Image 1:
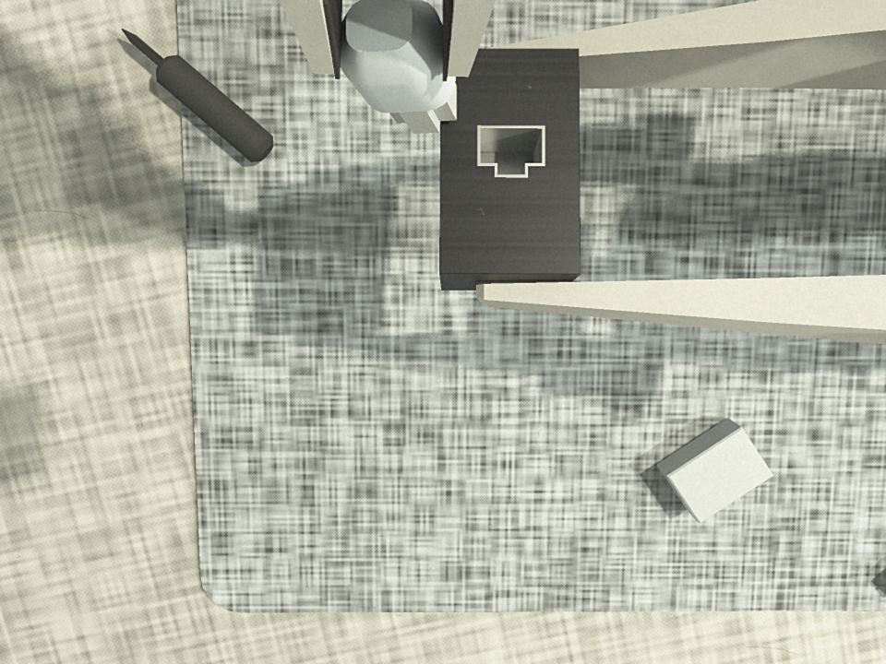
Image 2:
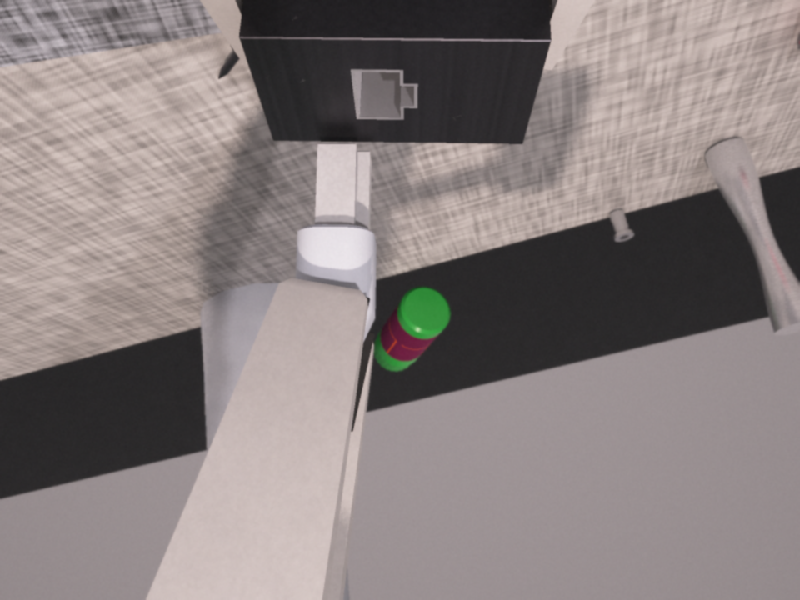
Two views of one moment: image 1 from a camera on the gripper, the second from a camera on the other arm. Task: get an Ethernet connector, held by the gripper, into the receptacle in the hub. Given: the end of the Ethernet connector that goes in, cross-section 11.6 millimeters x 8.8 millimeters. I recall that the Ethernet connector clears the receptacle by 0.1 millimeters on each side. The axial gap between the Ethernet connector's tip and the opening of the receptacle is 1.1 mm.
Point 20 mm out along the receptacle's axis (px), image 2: (374, 209)
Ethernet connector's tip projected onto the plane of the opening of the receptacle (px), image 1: (427, 107)
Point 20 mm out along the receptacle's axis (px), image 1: (520, 109)
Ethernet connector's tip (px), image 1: (426, 105)
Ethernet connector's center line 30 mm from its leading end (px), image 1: (387, 38)

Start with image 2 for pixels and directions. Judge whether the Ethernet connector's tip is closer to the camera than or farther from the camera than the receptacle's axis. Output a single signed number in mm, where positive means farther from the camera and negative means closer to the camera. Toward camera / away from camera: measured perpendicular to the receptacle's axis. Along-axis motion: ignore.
17
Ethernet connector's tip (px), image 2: (340, 155)

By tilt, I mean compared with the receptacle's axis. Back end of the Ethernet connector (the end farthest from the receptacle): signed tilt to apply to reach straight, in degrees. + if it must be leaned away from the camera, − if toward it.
-10°
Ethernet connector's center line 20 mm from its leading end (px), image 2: (337, 264)

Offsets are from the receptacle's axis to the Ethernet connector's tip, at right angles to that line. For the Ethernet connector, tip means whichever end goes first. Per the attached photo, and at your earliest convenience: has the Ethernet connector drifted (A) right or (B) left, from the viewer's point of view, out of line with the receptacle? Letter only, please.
B

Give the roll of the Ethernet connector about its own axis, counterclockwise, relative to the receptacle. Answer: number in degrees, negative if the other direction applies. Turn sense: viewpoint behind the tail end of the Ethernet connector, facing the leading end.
0

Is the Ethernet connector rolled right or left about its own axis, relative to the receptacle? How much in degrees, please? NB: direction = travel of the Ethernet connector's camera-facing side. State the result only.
0°
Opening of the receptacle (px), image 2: (378, 95)
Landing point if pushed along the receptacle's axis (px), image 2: (340, 149)
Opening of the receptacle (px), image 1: (511, 145)
